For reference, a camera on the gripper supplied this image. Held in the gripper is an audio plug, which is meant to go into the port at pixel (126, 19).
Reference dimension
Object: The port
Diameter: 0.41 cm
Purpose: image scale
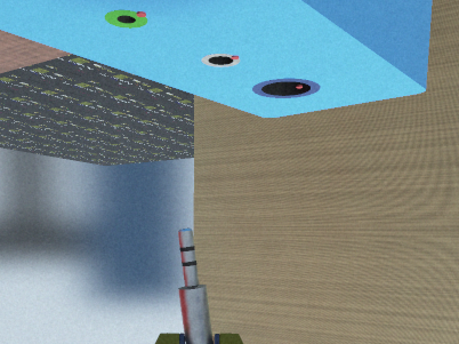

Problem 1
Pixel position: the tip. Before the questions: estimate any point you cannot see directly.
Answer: (184, 228)
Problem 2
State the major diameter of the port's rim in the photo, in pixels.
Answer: 19 px
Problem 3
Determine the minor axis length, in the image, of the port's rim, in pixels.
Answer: 8 px
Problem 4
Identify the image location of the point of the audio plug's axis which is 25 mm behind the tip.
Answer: (197, 331)
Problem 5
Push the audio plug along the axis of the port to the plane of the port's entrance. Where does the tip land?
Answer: (185, 24)
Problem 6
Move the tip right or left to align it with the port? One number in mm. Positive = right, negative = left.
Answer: -13.0
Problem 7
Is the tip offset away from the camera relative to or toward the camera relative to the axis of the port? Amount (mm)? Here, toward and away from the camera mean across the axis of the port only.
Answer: Away, 0.8 mm
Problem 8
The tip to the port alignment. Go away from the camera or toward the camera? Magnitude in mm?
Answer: Toward, 0.8 mm
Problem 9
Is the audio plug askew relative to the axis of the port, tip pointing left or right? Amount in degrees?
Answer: Left, 7.7°
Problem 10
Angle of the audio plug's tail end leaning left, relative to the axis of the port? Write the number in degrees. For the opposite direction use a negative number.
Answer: -7.7
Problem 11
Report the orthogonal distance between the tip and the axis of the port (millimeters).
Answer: 13.0 mm
